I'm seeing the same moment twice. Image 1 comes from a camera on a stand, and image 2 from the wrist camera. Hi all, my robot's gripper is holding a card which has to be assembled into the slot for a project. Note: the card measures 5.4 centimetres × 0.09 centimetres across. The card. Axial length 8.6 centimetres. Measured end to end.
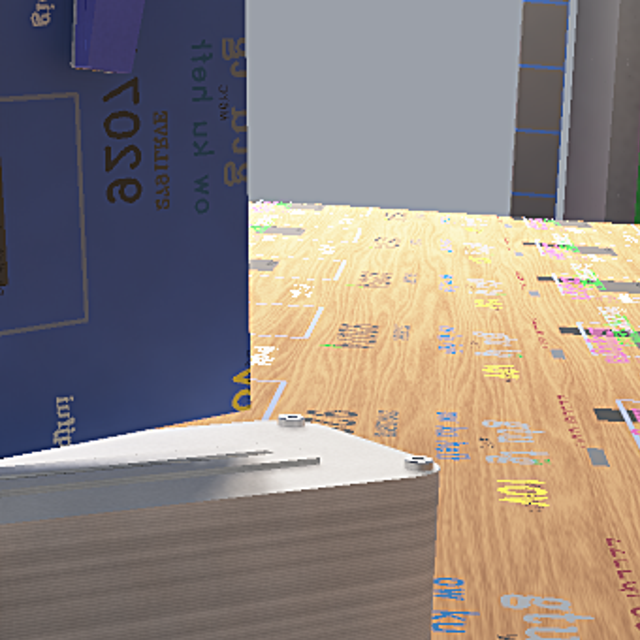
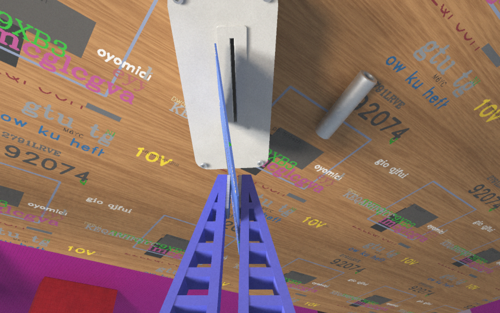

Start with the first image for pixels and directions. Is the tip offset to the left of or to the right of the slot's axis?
Left

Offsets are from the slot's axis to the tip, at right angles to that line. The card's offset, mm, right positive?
-2 mm

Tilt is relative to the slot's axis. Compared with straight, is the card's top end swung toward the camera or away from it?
The top end is swung toward the camera.

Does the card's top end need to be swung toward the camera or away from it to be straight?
The top end needs to be swung away from the camera.

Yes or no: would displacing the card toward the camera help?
Yes

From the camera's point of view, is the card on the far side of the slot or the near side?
The far side

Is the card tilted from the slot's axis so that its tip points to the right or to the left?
Right

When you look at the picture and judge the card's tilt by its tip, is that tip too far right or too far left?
The tip is too far right.
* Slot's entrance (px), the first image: x=124, y=466
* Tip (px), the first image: x=109, y=437
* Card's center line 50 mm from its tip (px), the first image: x=97, y=140
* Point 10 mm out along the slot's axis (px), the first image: x=125, y=406
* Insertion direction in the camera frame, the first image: [-0.07, 0.98, 0.20]
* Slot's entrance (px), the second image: x=233, y=85
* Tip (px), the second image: x=218, y=86
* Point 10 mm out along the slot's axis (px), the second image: x=234, y=95
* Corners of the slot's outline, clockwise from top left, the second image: x=230, y=39, x=234, y=39, x=236, y=121, x=233, y=121
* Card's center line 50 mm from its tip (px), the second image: x=228, y=157
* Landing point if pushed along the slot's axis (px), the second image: x=218, y=83
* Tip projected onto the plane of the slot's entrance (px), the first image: x=109, y=455
